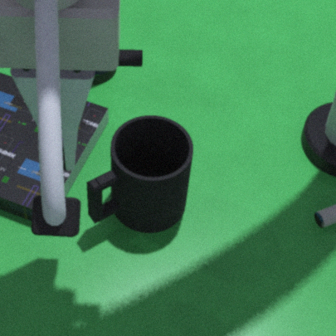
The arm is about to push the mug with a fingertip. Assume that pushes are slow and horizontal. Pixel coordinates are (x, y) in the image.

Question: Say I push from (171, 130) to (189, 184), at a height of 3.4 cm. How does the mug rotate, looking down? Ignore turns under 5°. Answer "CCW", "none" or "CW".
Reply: CW
